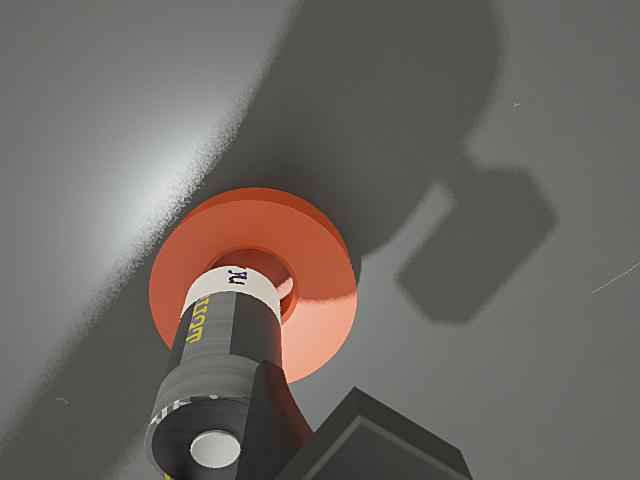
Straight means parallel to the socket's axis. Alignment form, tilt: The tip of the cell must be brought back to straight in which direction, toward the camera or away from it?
The tip must be brought back 5° away from the camera.
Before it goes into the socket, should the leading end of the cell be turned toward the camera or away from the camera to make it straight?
away
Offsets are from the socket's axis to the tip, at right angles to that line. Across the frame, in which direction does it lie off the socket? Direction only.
left
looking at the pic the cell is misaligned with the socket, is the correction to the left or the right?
to the right
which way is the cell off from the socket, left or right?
left
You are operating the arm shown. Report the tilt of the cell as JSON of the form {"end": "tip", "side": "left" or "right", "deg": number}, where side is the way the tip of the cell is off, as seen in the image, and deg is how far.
{"end": "tip", "side": "left", "deg": 5}
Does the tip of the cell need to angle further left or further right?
Further right
